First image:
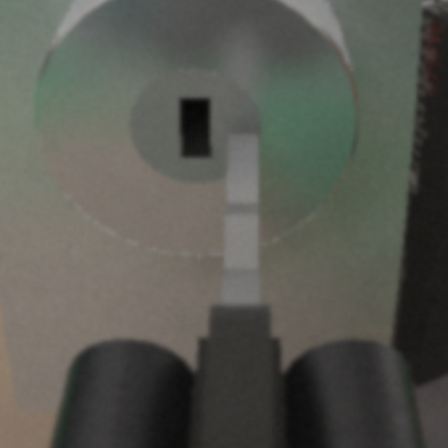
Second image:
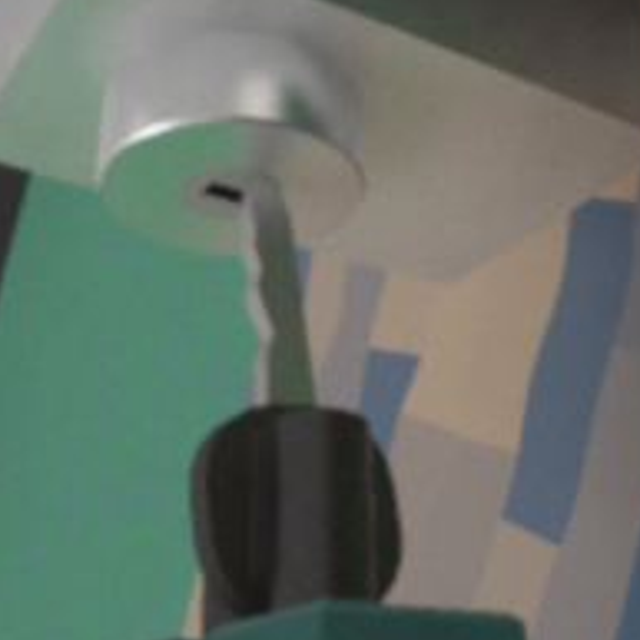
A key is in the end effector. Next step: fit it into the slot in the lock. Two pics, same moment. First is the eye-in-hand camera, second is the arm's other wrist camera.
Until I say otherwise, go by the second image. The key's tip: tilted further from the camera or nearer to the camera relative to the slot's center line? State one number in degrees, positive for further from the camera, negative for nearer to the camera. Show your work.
If it were straight, the key would be seen about 60° from end-on
It's seen about 64° from end-on
Its rear end leans 64 - 60 = 4° further from the camera, so its tip points nearer to the camera
So: -4
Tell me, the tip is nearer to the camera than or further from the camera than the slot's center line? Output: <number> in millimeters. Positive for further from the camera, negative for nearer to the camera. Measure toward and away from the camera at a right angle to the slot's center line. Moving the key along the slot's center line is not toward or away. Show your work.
The second image: tip at [256, 188], slot at [231, 194]
The first image: tip at [243, 141], slot at [195, 128]
Let g be the gap along the axis, d the offset away from the second image's camera, and s the offset to the right in the second image
s ≈ 2.8 mm
In the second image it looks -0.7 mm out along the axis: 0.86 g + 0.5 d - 0.01 s = -0.7
In the first image it looks 4.4 mm across the axis (right is positive): -0.83 d + 0.56 s = 4.4
Solving: g = 1.2 mm, d = -3.4 mm
So: -3.4
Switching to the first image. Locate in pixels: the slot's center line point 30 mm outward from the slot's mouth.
[172, 350]
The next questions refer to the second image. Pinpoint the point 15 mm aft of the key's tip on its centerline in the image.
[273, 318]
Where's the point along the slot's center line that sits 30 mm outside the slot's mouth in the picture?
[225, 453]
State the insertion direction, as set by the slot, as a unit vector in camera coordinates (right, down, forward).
[0.00, -0.84, 0.54]
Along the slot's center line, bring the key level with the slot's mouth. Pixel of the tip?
[256, 179]
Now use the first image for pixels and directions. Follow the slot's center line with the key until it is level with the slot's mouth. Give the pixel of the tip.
[243, 135]
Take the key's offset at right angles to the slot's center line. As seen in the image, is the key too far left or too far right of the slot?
Too far right
